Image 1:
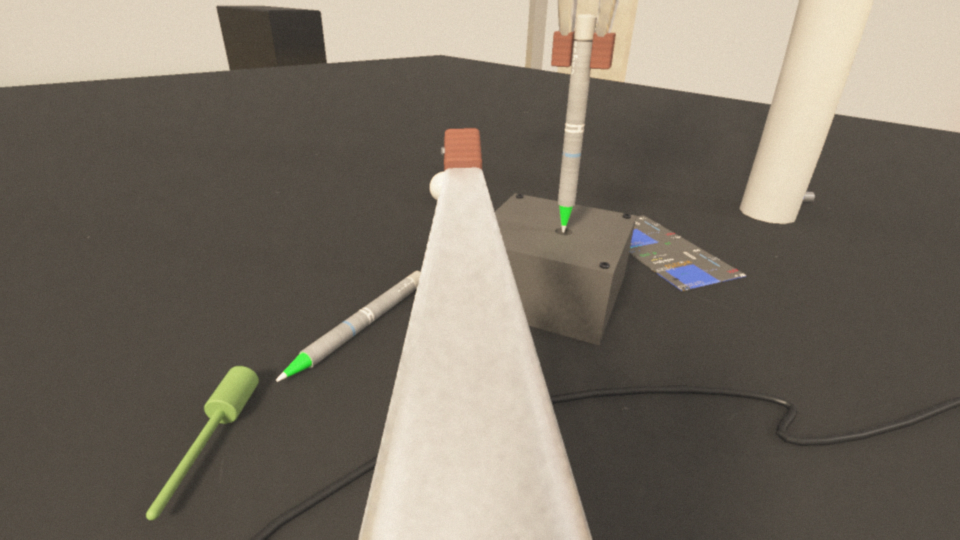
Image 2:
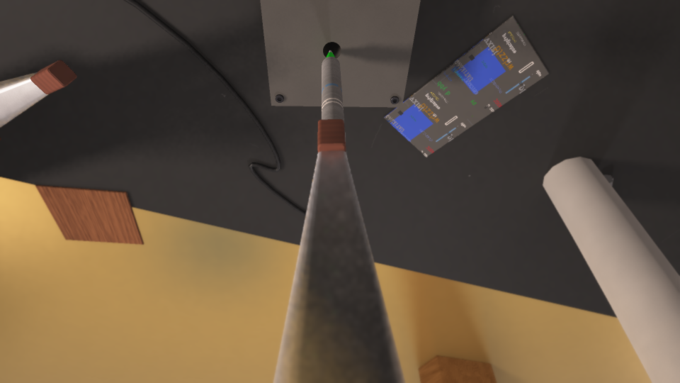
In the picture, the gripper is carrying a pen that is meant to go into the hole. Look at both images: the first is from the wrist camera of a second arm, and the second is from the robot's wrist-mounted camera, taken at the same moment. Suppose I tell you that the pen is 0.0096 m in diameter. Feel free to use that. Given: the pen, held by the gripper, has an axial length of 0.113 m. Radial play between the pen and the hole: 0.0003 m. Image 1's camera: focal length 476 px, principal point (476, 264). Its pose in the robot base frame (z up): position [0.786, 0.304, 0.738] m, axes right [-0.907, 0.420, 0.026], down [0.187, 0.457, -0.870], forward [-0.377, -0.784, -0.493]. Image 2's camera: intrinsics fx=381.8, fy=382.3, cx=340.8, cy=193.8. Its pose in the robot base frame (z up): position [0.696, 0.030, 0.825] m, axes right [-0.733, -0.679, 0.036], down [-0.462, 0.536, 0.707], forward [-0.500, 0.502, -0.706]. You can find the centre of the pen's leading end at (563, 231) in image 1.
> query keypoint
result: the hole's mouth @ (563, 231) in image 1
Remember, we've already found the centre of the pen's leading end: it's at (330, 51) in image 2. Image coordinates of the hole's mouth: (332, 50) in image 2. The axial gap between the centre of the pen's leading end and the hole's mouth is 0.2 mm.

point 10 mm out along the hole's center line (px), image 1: (565, 215)
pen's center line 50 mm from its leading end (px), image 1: (572, 147)
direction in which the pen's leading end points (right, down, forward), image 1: [-0.01, 0.87, 0.49]
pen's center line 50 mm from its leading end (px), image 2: (332, 97)
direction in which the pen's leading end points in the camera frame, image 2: [-0.04, -0.69, 0.72]
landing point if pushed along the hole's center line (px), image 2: (330, 50)
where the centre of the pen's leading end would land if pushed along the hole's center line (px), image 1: (563, 232)
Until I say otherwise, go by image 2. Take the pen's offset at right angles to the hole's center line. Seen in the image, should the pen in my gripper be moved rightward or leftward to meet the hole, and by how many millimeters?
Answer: Rightward, 0.9 mm
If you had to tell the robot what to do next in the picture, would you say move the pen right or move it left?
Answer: I'd say move it right.
